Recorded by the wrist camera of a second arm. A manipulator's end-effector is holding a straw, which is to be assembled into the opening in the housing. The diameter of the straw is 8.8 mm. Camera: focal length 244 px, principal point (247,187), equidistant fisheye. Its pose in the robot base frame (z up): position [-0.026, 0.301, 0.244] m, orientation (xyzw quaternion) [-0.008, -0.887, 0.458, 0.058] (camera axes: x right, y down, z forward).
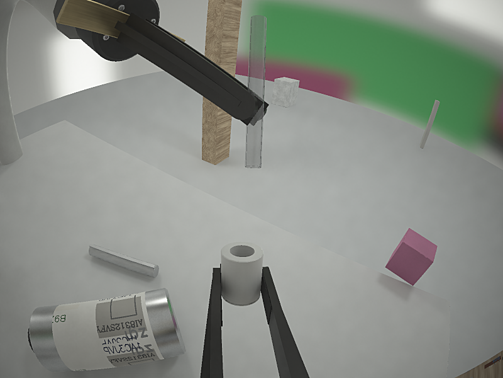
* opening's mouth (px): (242,250)
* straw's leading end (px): (253,166)
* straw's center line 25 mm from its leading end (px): (254,119)
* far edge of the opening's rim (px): (242,245)
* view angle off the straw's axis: 81 degrees
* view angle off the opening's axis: 61 degrees
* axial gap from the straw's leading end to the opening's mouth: 49.8 mm
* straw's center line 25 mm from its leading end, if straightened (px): (254,119)
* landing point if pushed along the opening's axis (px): (249,251)
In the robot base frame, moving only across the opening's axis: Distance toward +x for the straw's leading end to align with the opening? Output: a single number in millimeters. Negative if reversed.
4.3
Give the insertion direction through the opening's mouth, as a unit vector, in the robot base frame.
[-0.03, 0.37, -0.93]
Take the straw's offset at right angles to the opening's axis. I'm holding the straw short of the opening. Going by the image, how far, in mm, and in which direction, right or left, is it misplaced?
4.3 mm, right
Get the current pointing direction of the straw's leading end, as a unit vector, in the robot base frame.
[-0.03, 0.37, -0.93]
